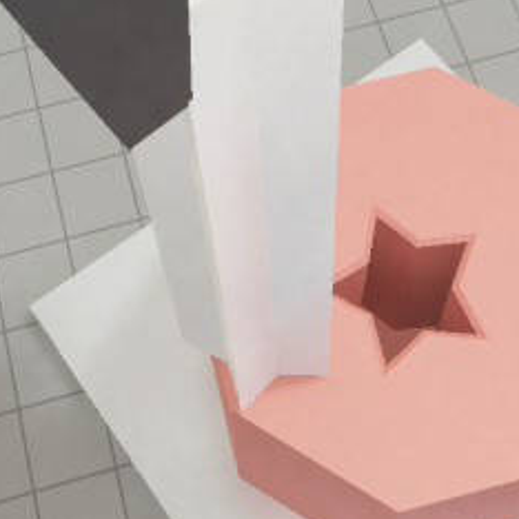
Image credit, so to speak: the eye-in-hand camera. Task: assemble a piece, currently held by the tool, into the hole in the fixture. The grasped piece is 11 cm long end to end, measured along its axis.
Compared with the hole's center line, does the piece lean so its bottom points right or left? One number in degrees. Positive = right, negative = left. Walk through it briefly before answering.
Bottom at (261, 335)
50 mm back along its center line: (247, 203)
If it were straight, that would be at (257, 215)
The difference has a component of 12.4 px left
At about 8.04 px/mm, that's 12.4 / 8.04 = 1.5 mm
Its tail end leans asin(1.5 / 50) = 2° that way, so its bottom points right
Answer: 2
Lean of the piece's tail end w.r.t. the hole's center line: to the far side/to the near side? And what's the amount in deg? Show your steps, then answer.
Bottom at (261, 335)
50 mm back along its center line: (247, 203)
If it were straight, that would be at (257, 215)
The difference has a component of 11.2 px to the far side
At about 7.57 px/mm, that's 11.2 / 7.57 = 1.5 mm
Its tail end leans asin(1.5 / 50) = 2° that way, so its bottom points to the near side
Answer: 2° to the far side
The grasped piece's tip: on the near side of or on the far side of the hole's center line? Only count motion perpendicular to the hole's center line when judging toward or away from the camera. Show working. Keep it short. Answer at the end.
Bottom at (261, 335), hole at (406, 286)
Gap along the axis ≈ 0.7 mm
Pushed straight in, it lands at (261, 336)
Its miss has a component of 72.6 px to the near side
Scale that way ≈ 6.09 px/mm
Offset = 72.6 / 6.09 = 11.9 mm
Answer: near side
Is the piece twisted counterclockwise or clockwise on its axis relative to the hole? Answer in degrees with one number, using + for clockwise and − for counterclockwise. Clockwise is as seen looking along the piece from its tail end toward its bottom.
-3
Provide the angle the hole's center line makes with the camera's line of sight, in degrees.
20
